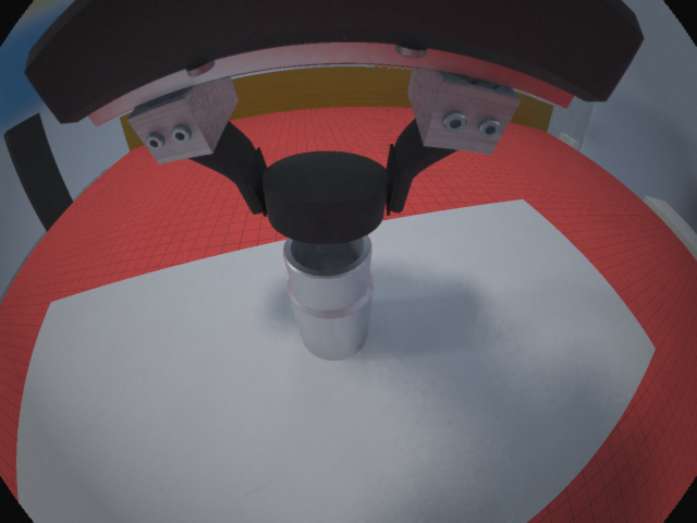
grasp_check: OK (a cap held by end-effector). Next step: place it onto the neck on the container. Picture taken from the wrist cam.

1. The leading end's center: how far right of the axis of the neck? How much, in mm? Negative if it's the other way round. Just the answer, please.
0.4

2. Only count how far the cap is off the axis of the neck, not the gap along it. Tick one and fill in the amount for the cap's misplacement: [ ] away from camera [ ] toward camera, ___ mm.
Away from camera, 2.1 mm

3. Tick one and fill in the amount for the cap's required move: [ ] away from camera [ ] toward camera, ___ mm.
Toward camera, 2.1 mm

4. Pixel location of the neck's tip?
(327,244)

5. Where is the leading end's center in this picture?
(325,208)

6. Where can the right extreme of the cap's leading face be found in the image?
(382,207)

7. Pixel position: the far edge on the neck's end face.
(325,219)

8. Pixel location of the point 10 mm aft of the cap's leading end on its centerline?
(325,182)

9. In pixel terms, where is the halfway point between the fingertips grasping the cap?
(326,197)

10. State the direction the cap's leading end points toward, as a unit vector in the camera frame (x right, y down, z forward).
[-0.05, 0.72, 0.69]

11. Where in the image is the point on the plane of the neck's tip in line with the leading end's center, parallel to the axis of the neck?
(327,240)

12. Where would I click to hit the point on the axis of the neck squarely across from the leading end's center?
(324,211)
